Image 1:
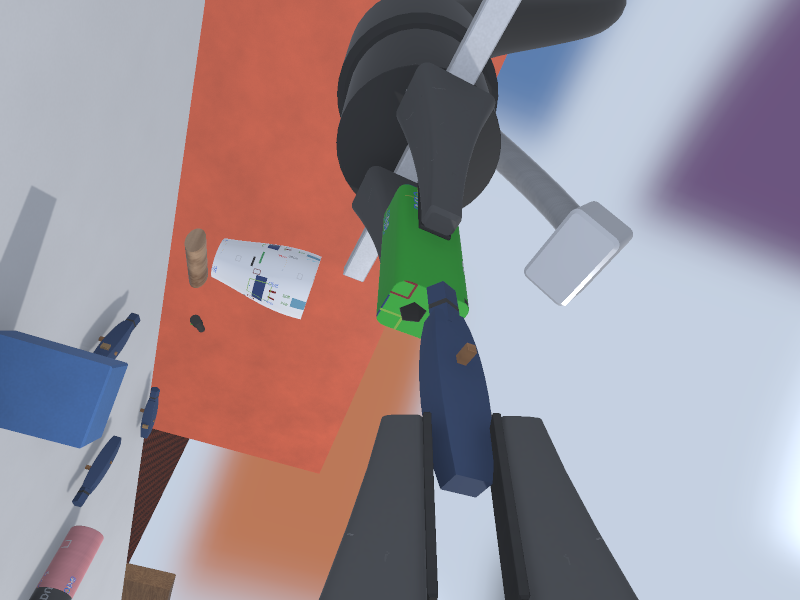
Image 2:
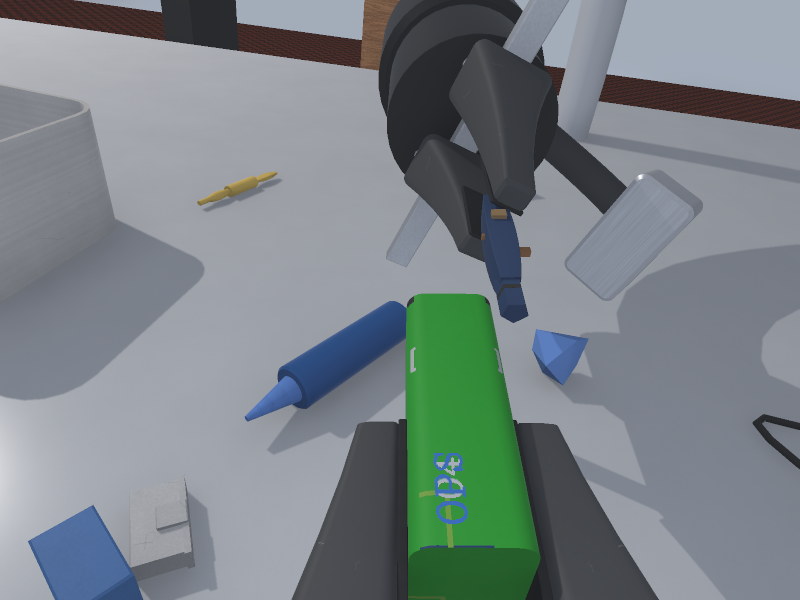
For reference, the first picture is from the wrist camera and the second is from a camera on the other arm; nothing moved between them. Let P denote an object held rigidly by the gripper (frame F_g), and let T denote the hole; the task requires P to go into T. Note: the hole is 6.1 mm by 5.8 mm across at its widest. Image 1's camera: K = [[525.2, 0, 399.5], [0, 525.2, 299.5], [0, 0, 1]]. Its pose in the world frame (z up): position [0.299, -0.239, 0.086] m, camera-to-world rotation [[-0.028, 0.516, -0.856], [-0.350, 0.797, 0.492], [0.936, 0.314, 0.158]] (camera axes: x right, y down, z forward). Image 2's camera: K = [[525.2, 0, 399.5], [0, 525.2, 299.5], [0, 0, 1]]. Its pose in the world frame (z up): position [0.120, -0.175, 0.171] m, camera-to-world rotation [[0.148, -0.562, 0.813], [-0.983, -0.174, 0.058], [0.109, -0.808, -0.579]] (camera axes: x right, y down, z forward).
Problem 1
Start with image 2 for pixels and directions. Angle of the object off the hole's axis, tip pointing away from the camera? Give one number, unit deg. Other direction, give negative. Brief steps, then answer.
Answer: Tip at (515, 313)
30 mm back along its center line: (496, 228)
If it were straight, that would be at (495, 234)
The difference has a component of 5.7 px nearer to the camera
At about 3.39 px/mm, that's 5.7 / 3.39 = 1.7 mm
Its rear end leans asin(1.7 / 30) = 3° that way, so its tip points further from the camera
Final answer: +3

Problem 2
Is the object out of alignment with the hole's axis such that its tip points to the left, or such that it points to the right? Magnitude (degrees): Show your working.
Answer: Tip at (515, 313)
30 mm back along its center line: (496, 228)
If it were straight, that would be at (495, 234)
The difference has a component of 1.3 px to the right
At about 4.1 px/mm, that's 1.3 / 4.1 = 0.3 mm
Its rear end leans asin(0.3 / 30) = 1° that way, so its tip points to the left
Final answer: left, 1 deg

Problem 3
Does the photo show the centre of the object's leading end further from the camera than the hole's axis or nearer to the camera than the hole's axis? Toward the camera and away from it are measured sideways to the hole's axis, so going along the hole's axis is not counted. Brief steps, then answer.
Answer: Image 2: tip at (515, 313), hole at (441, 341)
Image 1: tip at (439, 292), hole at (412, 312)
Let g be the gap along the axis, d the offset away from image 2's camera, and s the offset to the right in image 2
s ≈ 15.0 mm
In image 2 it looks 4.7 mm out along the axis: 0.7 g - 0.71 d + 0.08 s = 4.7
In image 1 it looks 5.4 mm across the axis (right is positive): -0.77 d + 0.64 s = 5.4
Solving: g = 10.5 mm, d = 5.5 mm
Final answer: further
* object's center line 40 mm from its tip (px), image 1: (465, 479)
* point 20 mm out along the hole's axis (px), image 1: (412, 378)
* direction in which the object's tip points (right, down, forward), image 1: [-0.03, -0.67, 0.74]
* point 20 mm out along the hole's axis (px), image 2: (436, 277)
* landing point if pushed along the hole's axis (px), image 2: (524, 349)
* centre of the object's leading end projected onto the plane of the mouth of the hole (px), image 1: (437, 260)

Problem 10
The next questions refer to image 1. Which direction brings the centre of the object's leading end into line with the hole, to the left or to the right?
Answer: left

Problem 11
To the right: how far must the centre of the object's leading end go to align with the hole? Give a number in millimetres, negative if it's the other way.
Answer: -6.0
